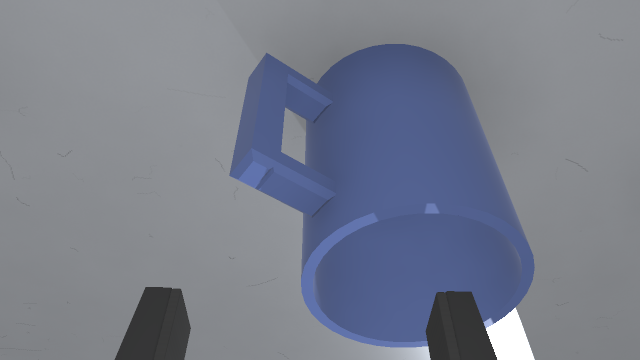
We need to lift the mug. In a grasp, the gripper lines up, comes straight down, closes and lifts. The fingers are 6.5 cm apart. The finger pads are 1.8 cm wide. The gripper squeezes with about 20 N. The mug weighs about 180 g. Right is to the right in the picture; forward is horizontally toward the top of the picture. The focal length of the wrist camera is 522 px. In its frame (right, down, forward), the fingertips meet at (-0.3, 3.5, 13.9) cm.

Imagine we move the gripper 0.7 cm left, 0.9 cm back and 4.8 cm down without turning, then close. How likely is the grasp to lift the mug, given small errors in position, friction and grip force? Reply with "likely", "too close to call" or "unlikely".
likely

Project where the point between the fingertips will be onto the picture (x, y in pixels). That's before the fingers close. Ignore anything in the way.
(291, 208)

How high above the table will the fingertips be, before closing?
5.3 cm

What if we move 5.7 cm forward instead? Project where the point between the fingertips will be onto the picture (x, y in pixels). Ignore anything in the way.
(304, 139)

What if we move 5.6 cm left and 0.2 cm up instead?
(98, 316)

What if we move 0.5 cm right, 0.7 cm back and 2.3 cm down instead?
(325, 261)
